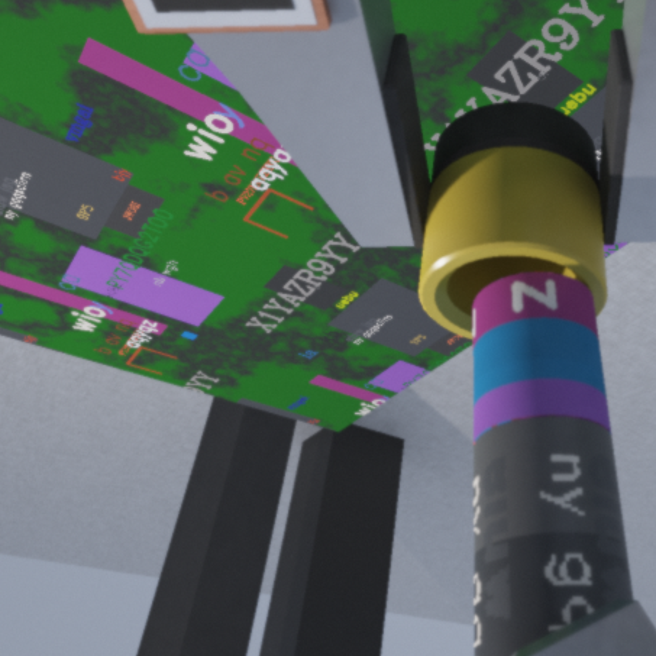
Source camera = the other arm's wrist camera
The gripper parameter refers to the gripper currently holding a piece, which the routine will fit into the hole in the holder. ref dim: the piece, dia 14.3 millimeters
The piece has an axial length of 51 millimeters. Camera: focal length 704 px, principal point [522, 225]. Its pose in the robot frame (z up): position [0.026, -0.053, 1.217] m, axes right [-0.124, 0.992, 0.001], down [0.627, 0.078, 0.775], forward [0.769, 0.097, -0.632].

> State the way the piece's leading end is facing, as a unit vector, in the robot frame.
[0.00, -0.05, -1.00]
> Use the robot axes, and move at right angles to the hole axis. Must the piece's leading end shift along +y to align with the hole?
no
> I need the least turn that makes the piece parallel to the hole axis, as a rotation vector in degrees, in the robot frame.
[3, 1, 0]
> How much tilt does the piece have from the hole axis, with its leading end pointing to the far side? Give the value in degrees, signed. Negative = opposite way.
1
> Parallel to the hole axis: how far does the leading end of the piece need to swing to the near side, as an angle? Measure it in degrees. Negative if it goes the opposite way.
1
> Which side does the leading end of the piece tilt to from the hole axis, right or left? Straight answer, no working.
left
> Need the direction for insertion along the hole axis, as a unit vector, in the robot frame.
[-0.02, 0.00, -1.00]
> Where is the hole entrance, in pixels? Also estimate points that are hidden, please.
[513, 301]
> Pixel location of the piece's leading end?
[533, 304]
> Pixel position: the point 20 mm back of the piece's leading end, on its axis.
[544, 472]
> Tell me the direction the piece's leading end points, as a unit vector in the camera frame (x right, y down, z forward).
[-0.05, -0.78, 0.63]
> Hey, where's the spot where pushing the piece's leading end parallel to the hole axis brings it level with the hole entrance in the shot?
[533, 300]
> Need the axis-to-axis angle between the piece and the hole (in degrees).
3
